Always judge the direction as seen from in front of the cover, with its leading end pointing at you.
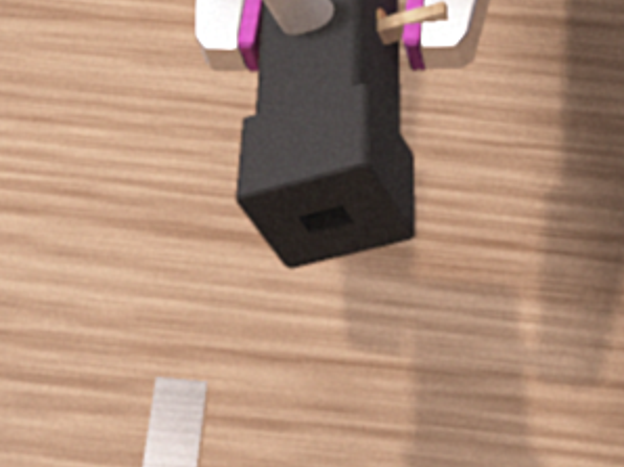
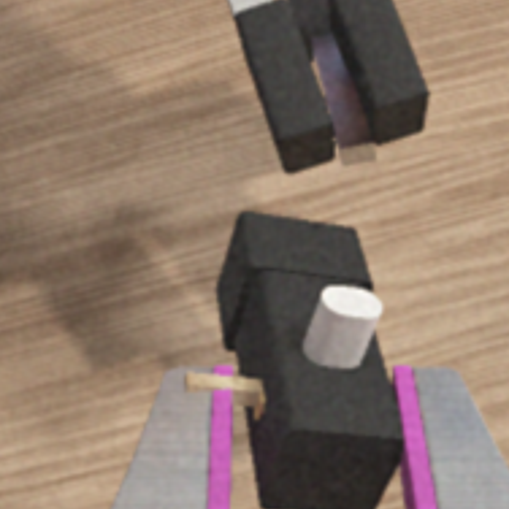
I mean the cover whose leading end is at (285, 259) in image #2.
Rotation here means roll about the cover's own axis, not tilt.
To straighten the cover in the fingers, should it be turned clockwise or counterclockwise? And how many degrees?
clockwise, 15°

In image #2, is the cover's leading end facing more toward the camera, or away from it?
away

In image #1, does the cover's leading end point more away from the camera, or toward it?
toward
